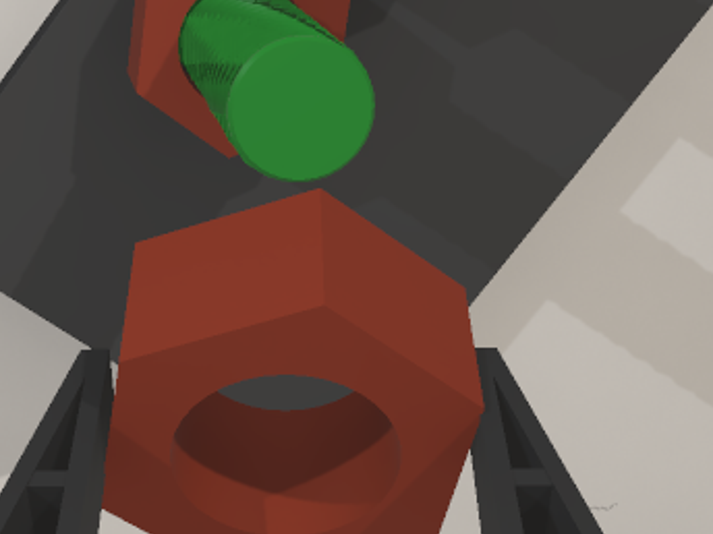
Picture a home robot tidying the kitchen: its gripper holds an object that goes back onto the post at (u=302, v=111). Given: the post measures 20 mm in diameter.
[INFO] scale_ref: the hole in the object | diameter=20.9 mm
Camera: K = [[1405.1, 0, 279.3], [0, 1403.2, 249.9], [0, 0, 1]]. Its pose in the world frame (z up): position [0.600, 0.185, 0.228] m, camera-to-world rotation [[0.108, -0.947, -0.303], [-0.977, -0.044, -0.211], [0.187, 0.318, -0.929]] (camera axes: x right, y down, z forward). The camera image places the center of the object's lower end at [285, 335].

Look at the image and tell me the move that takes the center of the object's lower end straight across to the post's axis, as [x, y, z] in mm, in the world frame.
[13.4, -9.3, 0.0]
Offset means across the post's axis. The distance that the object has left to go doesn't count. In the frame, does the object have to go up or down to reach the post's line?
It has to go up in the frame.
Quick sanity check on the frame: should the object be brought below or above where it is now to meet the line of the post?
Above
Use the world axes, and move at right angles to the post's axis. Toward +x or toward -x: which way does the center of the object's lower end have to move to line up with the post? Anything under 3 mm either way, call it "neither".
+x
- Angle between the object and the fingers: 0.0°
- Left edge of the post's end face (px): [232, 114]
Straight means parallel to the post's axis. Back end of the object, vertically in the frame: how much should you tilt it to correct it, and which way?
18.9°, up
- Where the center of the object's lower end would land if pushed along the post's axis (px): [220, 208]
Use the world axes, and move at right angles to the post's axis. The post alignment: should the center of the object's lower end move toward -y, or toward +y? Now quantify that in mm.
9 mm -y
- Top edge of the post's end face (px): [303, 40]
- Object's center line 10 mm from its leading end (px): [285, 405]
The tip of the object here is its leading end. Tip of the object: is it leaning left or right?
Right.
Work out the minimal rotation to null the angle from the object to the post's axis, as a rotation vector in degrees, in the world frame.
[8, 20, 0]
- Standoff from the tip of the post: 44 mm
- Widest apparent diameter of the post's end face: 142 px
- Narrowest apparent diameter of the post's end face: 135 px
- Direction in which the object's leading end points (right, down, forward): [0.00, -0.61, 0.79]
